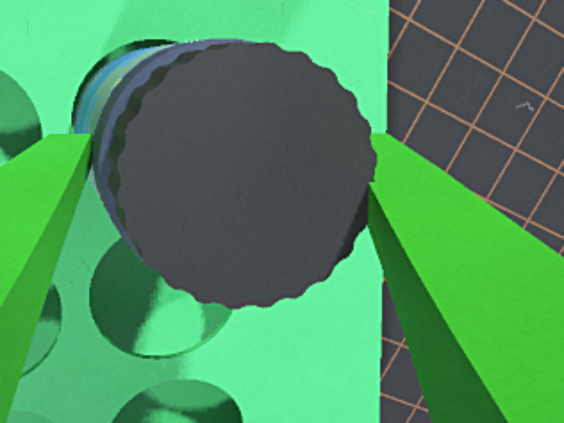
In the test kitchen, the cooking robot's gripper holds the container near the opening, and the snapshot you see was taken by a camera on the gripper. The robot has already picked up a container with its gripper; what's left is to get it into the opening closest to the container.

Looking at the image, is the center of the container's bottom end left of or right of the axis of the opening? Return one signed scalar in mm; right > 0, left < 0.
-0.7
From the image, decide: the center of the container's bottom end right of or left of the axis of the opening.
left
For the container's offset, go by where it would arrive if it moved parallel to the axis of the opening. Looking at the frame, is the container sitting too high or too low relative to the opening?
Too low
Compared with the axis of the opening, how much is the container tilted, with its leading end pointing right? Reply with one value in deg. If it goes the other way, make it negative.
1
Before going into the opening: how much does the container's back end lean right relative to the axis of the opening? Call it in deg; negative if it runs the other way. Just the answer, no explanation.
-1
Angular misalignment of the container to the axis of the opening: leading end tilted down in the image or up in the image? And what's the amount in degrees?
down, 11°
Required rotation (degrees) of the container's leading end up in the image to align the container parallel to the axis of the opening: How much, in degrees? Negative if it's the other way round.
11
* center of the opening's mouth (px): (154, 120)
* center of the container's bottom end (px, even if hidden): (153, 127)
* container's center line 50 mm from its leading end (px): (200, 151)
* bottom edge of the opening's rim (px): (156, 196)
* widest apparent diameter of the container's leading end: 139 px
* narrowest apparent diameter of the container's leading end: 137 px
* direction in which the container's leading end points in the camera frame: [-0.23, -0.10, 0.97]
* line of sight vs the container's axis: 9°
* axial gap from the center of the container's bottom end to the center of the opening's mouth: 3.1 mm
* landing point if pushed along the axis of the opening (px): (151, 124)
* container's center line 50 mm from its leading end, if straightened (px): (205, 211)
